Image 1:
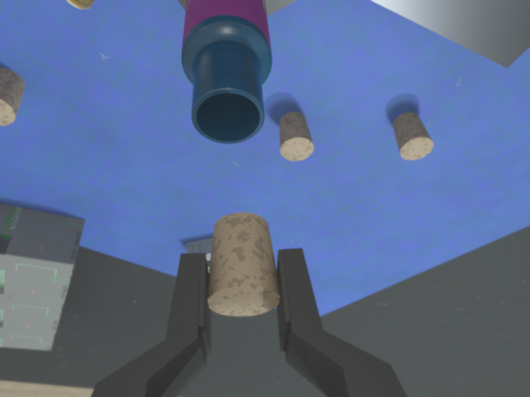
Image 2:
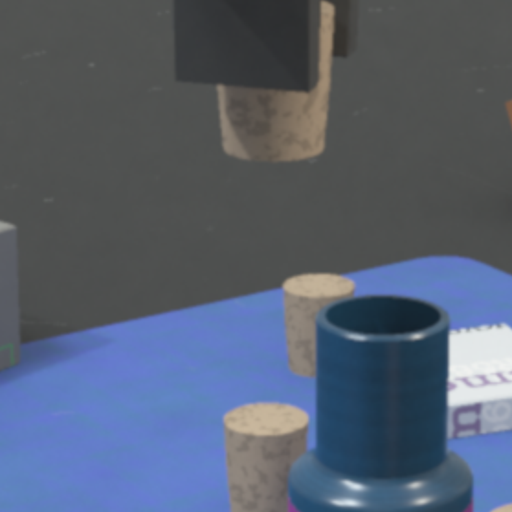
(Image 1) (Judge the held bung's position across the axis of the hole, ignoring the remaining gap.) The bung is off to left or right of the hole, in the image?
Right
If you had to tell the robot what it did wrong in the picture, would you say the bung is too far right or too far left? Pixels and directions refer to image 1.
I'd say it's too far right.
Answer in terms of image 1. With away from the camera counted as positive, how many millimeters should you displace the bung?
-17 mm
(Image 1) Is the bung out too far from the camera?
Yes
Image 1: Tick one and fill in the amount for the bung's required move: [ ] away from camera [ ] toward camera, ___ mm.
Toward camera, 17 mm
